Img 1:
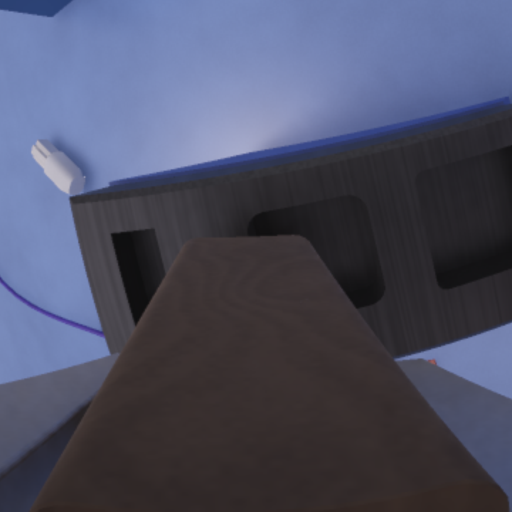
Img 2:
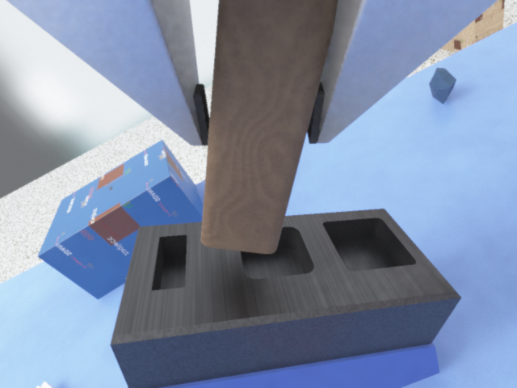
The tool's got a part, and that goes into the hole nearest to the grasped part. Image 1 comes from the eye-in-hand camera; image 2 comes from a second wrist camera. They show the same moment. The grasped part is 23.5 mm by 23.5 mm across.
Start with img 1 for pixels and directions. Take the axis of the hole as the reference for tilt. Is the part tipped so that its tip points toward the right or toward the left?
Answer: Its tip points toward the left.

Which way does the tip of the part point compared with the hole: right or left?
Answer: Left

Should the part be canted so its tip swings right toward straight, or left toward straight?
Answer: Right

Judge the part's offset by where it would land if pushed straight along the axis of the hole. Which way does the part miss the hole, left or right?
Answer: left

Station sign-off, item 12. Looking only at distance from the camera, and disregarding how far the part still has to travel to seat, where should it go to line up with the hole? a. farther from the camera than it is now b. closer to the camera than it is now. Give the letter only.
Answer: b

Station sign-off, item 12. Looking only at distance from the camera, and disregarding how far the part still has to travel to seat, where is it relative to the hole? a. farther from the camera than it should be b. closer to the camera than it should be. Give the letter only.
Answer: a

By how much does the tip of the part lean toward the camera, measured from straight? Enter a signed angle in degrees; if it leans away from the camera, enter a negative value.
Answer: -2°

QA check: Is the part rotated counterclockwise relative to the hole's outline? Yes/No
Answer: No

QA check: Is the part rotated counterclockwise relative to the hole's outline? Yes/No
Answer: No

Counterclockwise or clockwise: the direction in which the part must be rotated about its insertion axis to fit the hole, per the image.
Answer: counterclockwise
